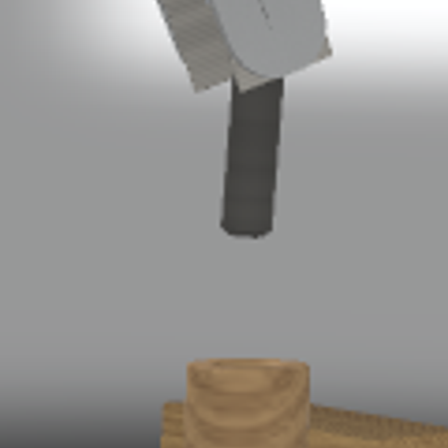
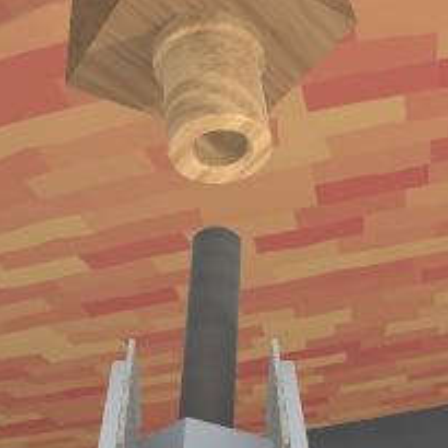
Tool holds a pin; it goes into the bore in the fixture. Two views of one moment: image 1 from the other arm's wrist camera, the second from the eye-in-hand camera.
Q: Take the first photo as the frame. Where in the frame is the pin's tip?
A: (245, 235)
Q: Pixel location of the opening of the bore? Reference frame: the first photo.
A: (248, 363)
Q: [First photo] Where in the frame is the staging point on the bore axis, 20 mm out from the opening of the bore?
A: (252, 251)
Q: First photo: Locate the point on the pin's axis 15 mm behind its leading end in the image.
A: (252, 152)
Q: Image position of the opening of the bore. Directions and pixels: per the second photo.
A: (220, 151)
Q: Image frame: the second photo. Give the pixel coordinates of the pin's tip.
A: (217, 236)
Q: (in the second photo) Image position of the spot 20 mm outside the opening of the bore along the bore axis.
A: (229, 229)
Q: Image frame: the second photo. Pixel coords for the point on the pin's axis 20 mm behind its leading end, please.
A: (211, 331)
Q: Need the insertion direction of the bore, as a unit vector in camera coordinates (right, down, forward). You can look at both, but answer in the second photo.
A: [-0.08, -0.88, 0.47]
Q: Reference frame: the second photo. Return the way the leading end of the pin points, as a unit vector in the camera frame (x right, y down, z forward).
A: [0.06, -0.88, 0.47]
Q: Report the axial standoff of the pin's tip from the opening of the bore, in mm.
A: 23.0
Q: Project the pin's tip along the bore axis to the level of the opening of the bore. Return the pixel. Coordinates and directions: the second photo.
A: (207, 145)
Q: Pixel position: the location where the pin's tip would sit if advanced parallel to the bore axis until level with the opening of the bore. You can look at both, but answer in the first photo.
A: (242, 365)
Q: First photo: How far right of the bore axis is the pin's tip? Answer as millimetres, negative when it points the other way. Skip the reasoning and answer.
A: -1.2
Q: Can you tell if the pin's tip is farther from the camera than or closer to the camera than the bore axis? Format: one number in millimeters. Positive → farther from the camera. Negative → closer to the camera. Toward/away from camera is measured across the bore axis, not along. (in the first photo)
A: -3.3
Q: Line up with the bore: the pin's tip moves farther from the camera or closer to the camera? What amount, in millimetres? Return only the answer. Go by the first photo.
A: 3.3 mm farther
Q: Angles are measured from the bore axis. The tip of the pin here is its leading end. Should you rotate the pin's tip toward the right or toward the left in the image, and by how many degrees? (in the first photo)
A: Toward the right, 3°
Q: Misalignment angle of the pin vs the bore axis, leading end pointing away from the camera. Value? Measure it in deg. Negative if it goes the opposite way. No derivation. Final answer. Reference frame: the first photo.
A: +7
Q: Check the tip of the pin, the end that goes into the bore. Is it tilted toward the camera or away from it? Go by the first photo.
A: Away from it
